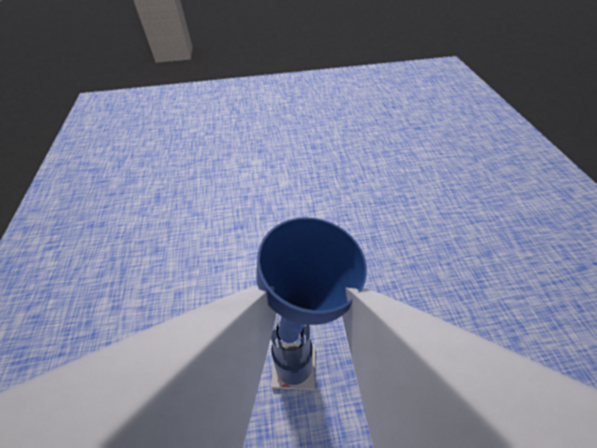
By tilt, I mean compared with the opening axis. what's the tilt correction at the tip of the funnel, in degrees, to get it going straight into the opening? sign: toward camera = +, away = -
+2°
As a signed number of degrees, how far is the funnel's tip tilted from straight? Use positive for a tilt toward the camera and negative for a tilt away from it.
-2°
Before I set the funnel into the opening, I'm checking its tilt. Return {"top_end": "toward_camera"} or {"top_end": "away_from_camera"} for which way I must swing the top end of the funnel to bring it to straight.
{"top_end": "away_from_camera"}
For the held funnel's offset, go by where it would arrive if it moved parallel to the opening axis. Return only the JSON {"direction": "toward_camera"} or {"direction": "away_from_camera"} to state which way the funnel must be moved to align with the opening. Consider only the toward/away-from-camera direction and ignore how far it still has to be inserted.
{"direction": "away_from_camera"}
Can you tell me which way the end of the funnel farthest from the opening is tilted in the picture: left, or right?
Right
